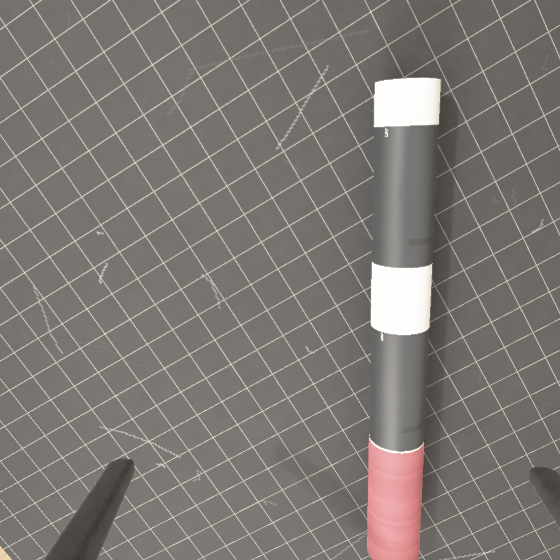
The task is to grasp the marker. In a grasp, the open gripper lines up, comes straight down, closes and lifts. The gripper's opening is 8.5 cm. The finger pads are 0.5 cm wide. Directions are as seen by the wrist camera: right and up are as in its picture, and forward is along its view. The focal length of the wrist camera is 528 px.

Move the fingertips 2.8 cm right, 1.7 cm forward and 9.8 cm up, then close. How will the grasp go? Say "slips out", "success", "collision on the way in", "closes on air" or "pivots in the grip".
closes on air
